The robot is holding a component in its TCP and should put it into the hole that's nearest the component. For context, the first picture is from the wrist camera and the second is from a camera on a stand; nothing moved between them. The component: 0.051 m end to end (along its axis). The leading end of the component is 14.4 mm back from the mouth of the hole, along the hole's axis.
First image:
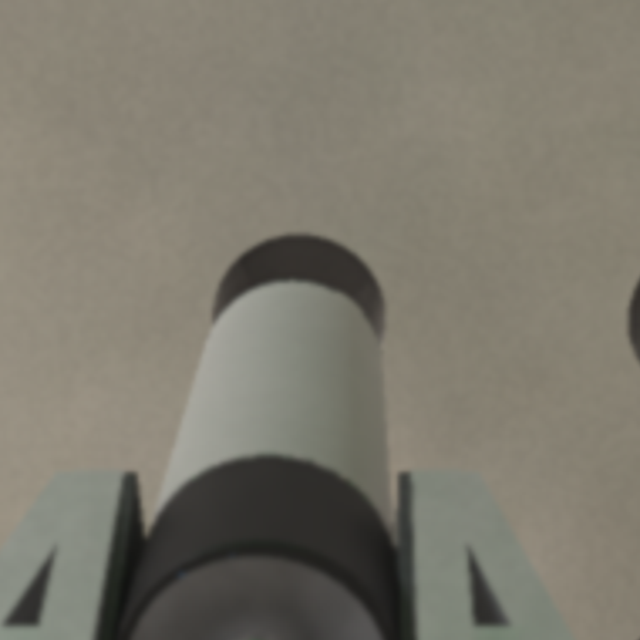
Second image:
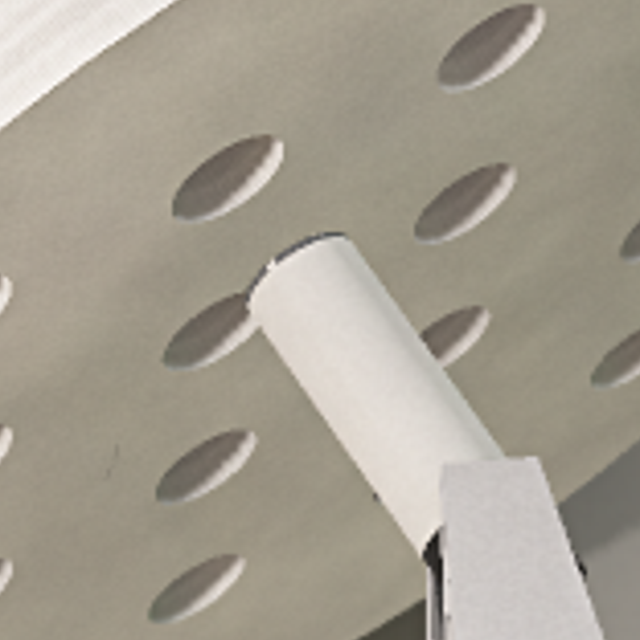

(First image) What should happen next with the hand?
It's lined up and straight, so guide it straight in.
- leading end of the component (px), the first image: (293,364)
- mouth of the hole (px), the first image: (299,318)
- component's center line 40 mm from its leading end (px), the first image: (267,587)
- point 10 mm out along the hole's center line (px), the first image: (295,352)
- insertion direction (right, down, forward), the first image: [0.00, -0.24, 0.97]
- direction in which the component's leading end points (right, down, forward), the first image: [-0.01, -0.24, 0.97]
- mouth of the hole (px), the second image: (227,179)
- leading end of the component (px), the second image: (295,269)
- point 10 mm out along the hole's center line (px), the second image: (272,242)
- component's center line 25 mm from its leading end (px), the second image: (412,434)
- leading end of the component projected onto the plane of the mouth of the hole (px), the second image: (230,177)
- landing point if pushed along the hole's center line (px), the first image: (299,314)
